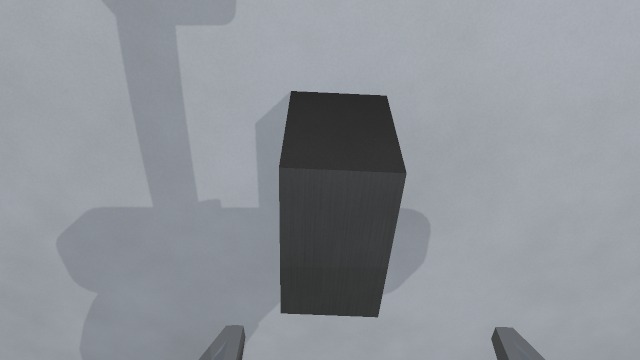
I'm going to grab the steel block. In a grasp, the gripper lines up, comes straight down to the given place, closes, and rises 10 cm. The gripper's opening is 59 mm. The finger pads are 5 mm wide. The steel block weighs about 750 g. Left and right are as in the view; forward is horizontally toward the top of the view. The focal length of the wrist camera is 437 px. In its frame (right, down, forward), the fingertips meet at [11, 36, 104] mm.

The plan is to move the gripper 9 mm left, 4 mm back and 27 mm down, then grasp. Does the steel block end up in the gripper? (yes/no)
no
